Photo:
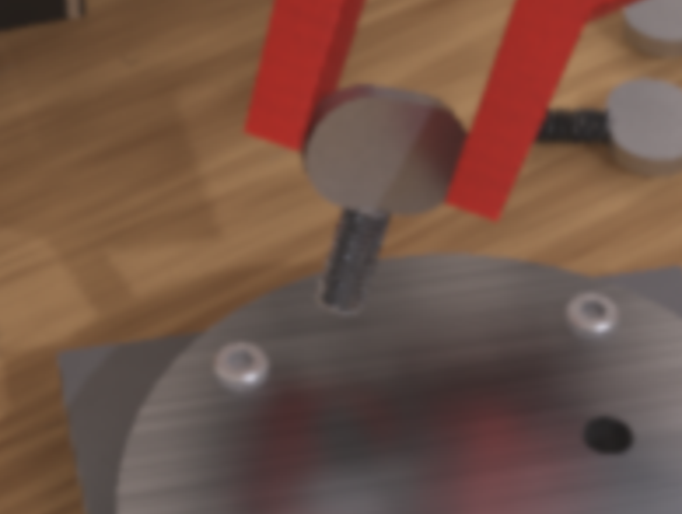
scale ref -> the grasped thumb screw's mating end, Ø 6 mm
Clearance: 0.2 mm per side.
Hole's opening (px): [608, 435]
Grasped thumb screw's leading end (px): [338, 303]
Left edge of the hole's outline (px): [581, 432]
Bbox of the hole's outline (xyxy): [581, 416, 634, 455]
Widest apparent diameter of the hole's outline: 53 px
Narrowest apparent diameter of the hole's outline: 38 px
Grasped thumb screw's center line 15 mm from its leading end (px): [373, 190]
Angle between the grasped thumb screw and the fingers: 20.7 degrees
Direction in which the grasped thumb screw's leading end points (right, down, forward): [-0.28, 0.79, 0.55]
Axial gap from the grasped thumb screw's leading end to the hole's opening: 11 mm
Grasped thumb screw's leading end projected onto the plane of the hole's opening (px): [336, 365]
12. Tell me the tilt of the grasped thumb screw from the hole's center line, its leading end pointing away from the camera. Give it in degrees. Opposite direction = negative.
-17.6
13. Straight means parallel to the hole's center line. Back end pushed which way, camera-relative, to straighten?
Toward the camera.
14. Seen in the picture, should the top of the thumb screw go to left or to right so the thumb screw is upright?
left
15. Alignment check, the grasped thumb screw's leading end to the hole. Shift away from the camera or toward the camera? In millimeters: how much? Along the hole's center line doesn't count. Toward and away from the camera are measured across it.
Toward, 7 mm
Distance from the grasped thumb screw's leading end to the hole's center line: 35 mm
